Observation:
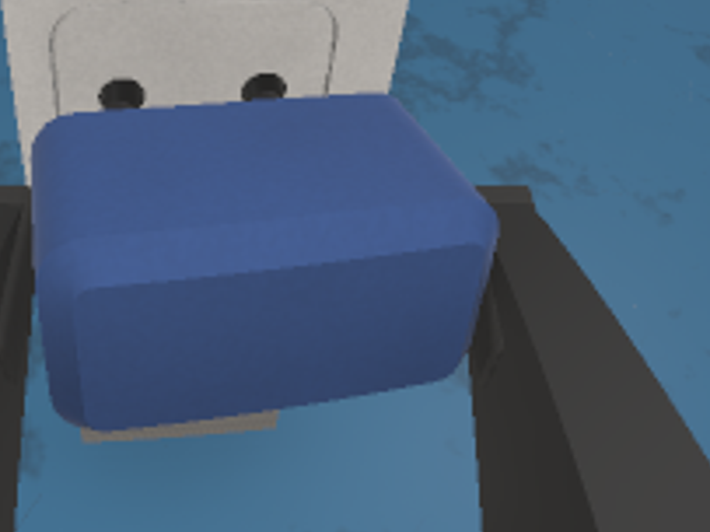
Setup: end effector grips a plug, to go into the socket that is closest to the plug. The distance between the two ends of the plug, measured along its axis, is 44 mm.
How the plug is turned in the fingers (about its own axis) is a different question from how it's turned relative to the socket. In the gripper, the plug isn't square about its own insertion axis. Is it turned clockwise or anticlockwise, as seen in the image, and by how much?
clockwise, 2.4°
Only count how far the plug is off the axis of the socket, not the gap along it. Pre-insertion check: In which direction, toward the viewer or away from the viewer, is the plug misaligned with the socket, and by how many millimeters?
Toward the viewer, 1.8 mm
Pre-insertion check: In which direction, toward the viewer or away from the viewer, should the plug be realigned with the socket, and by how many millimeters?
Away from the viewer, 1.8 mm
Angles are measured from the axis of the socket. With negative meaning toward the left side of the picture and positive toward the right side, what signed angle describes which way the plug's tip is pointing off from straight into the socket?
-6.4°
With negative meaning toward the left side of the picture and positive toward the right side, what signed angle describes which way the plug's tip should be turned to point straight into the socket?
+6.4°
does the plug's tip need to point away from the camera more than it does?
no
